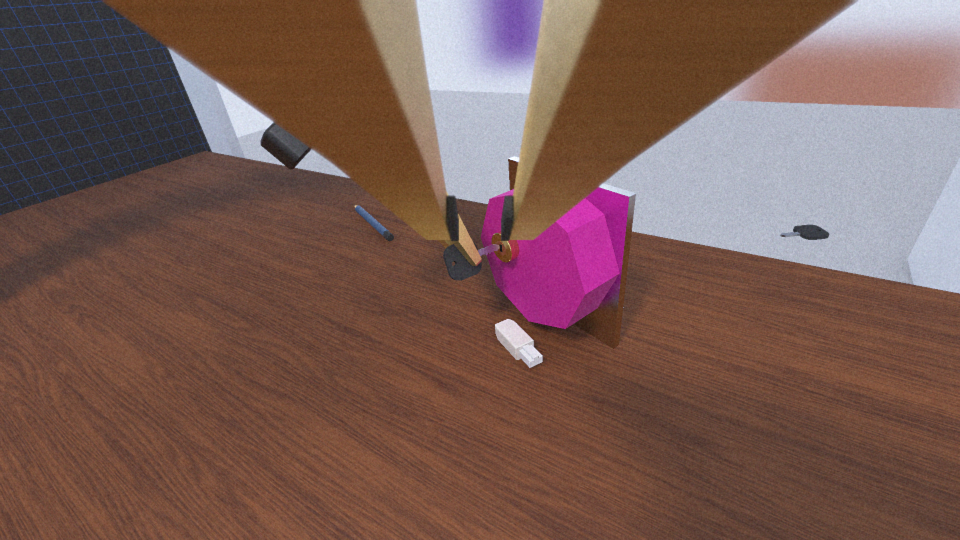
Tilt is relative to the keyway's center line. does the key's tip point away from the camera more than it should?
no
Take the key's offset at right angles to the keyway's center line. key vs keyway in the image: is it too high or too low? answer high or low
high
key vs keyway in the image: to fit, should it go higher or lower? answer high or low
low
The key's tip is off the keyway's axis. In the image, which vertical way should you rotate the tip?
Up
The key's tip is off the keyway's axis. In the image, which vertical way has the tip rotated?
Down
